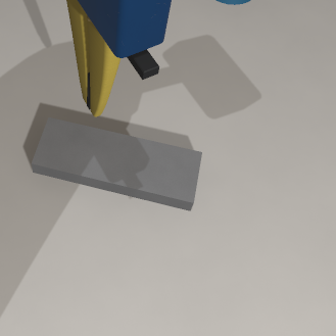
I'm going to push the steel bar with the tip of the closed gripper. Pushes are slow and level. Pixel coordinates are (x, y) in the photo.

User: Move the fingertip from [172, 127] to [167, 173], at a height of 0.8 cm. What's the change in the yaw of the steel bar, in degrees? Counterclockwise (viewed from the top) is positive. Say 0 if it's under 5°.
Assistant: -23
